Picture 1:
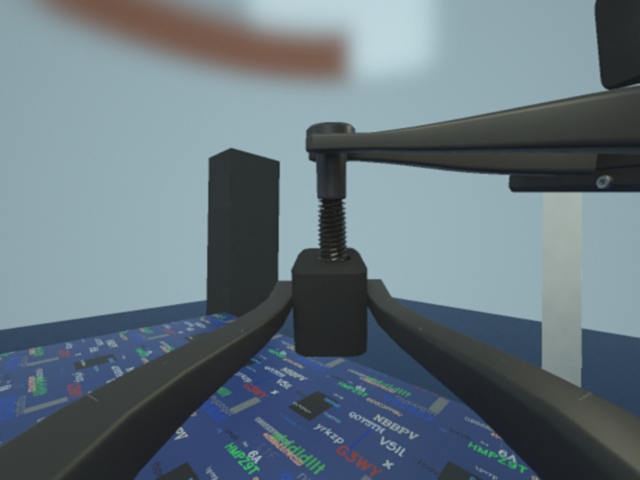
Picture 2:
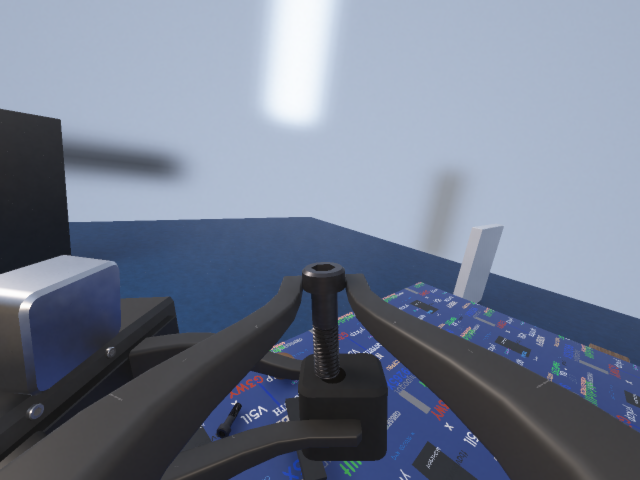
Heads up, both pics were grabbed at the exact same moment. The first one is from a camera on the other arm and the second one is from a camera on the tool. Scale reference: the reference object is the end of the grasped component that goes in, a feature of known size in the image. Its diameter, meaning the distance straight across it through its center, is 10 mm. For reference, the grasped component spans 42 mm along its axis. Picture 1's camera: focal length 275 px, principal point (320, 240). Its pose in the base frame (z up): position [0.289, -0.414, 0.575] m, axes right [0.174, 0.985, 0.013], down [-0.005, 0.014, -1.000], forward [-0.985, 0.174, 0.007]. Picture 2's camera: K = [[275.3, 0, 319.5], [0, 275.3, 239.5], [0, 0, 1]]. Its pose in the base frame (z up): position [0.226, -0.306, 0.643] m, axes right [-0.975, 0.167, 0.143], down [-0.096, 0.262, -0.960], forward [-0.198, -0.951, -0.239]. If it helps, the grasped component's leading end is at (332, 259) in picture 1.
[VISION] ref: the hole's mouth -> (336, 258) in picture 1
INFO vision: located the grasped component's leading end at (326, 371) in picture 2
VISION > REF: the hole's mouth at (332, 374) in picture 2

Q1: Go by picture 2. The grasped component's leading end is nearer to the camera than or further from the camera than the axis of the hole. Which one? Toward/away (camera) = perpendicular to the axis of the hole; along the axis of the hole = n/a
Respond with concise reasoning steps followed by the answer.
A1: Picture 2: tip at (326, 371), hole at (332, 374)
Picture 1: tip at (332, 259), hole at (336, 258)
Let g be the gap along the axis, d the offset away from picture 2's camera, and s the offset to the right in picture 2
s ≈ -2.1 mm
In picture 2 it looks 0.9 mm out along the axis: 0.79 g + 0.61 d + 0.01 s = 0.9
In picture 1 it looks -1.2 mm across the axis (right is positive): -1.0 d - 0.05 s = -1.2
Solving: g = 0.2 mm, d = 1.3 mm
Answer: Further

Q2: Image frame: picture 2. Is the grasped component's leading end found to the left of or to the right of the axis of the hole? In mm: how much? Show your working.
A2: Tip at (326, 371), hole at (332, 374)
Gap along the axis ≈ 0.2 mm
Pushed straight in, it lands at (327, 372)
Its miss has a component of 5.5 px to the left
Scale that way ≈ 2.58 px/mm
Offset = 5.5 / 2.58 = 2.1 mm
Answer: Left, 2.1 mm

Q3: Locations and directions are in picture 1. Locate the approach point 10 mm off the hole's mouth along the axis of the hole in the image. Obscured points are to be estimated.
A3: (336, 229)

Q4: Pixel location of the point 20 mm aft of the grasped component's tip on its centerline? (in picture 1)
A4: (331, 199)

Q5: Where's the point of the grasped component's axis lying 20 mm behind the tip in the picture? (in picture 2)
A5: (325, 324)

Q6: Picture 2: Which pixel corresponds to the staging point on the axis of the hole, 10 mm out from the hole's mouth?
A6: (331, 350)

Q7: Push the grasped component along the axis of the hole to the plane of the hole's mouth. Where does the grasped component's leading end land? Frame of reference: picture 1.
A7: (332, 259)

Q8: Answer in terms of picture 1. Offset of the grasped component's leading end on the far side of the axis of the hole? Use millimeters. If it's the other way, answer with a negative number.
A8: -2.2

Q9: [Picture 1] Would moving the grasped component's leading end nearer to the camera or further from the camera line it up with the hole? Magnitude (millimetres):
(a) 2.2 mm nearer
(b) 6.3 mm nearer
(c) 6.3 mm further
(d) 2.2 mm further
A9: d
